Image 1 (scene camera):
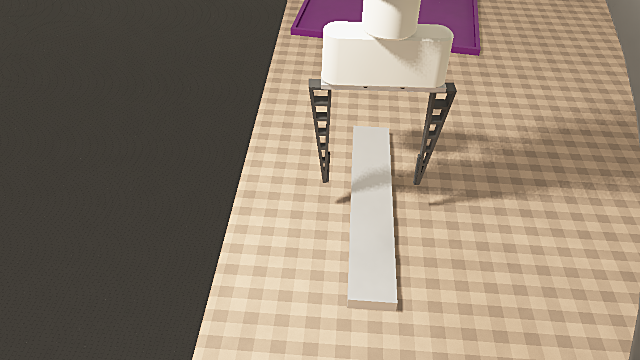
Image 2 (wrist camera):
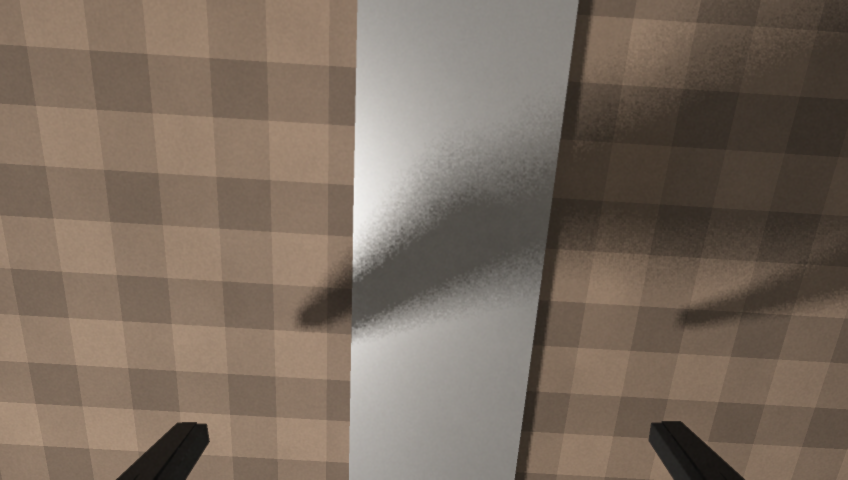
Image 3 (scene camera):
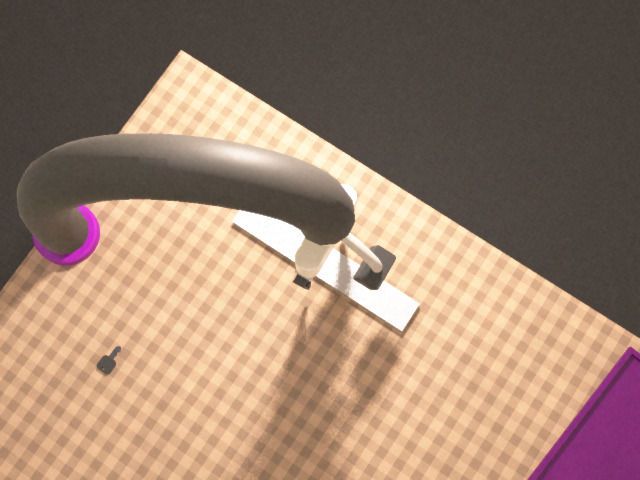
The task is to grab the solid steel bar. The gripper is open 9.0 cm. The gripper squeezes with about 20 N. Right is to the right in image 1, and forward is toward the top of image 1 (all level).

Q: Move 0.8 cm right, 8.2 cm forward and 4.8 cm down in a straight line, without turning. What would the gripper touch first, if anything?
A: The table
